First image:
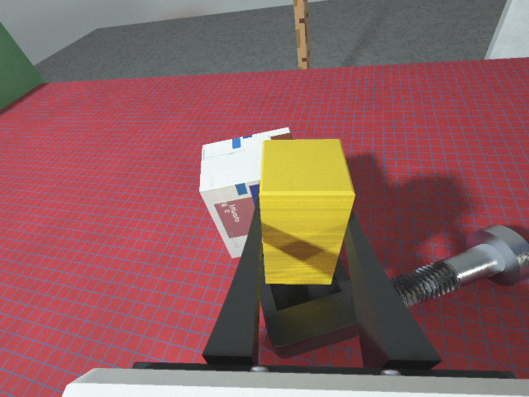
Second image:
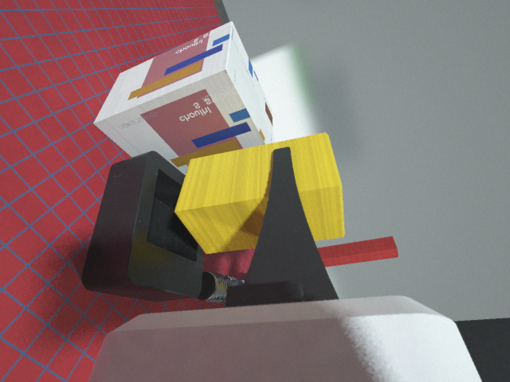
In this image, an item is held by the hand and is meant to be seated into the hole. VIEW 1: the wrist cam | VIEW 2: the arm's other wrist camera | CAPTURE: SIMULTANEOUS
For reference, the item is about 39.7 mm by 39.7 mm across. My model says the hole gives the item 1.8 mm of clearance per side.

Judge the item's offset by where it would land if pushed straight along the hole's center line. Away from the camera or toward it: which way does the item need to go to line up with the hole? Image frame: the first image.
toward
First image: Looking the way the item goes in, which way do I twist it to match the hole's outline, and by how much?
Counterclockwise, 15°
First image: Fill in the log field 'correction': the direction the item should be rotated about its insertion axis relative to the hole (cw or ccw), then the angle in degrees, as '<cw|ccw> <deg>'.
ccw 15
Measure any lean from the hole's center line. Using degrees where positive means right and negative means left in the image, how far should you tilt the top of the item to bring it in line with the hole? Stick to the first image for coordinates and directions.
-7°
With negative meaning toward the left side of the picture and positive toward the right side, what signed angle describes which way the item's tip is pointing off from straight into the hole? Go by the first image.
-7°
